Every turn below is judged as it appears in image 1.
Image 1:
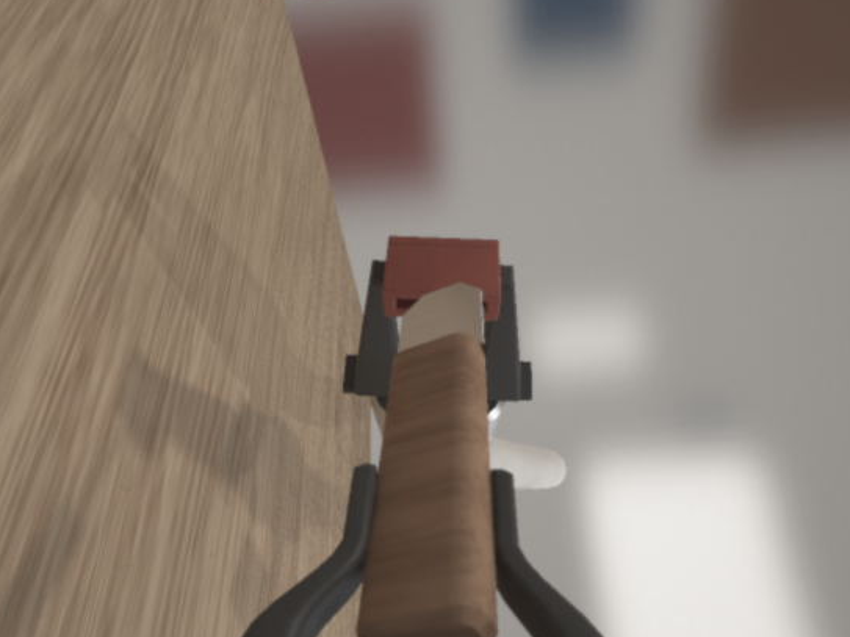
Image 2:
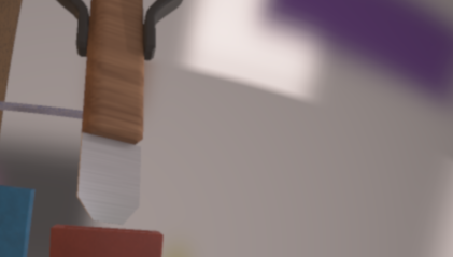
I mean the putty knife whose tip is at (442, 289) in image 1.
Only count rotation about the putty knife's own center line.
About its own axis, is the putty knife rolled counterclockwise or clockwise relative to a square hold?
counterclockwise
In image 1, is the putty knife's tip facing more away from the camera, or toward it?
away
